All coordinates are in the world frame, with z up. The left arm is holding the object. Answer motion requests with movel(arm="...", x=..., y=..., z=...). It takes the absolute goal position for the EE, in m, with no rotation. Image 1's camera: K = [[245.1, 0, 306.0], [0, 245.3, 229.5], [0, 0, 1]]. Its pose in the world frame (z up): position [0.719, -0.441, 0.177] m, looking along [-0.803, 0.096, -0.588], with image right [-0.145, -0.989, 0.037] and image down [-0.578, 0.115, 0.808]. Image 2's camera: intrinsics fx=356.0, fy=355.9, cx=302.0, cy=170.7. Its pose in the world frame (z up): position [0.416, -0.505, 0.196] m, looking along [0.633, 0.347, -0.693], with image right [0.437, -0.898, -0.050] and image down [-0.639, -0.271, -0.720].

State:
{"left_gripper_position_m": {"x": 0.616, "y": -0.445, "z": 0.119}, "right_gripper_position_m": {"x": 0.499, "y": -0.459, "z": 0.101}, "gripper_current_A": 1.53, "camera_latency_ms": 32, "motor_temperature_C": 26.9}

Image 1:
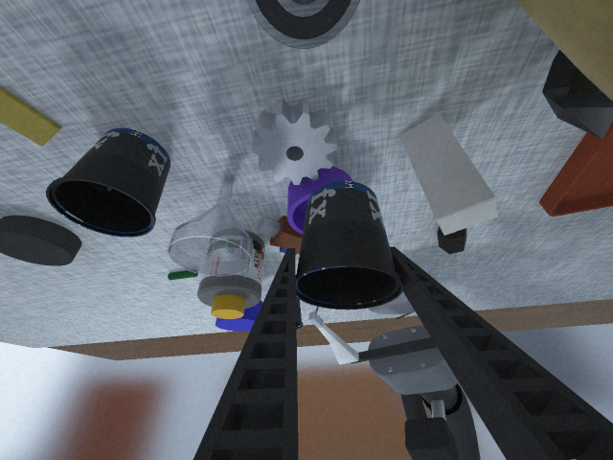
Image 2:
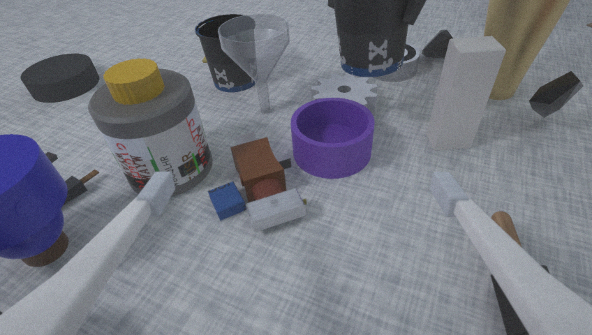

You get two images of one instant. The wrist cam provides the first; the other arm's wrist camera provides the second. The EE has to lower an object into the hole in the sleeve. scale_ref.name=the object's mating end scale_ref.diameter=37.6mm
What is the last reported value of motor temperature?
26.9 C

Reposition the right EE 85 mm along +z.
movel(arm="right", x=0.499, y=-0.459, z=0.186)

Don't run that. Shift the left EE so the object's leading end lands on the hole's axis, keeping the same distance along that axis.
movel(arm="left", x=0.581, y=-0.433, z=0.119)
